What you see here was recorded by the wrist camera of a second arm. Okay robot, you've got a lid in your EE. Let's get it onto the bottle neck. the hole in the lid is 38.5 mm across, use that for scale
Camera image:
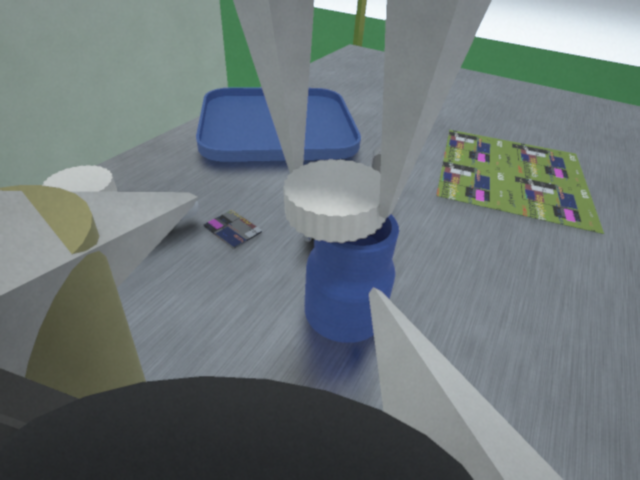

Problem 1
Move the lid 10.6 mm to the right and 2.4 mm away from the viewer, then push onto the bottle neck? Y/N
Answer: No. Tilt the lid's top 3 degrees to the right, pivoting on its lower end. Then make that move, and guide it straight on.
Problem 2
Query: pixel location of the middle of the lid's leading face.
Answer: (335, 210)
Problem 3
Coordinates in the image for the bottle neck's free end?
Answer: (357, 222)
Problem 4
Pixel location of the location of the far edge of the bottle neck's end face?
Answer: (359, 200)
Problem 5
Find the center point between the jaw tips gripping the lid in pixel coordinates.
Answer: (337, 194)
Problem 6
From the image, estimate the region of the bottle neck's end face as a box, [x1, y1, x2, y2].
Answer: [317, 199, 397, 249]
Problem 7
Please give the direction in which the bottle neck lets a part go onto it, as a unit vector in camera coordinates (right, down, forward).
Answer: [-0.06, 0.75, 0.66]
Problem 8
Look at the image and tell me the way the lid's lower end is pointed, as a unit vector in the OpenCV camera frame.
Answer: [0.00, 0.77, 0.64]
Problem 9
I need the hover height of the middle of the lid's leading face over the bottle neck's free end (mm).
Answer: 7.4 mm
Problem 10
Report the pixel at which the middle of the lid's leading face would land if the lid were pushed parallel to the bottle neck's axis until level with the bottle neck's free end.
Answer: (334, 223)
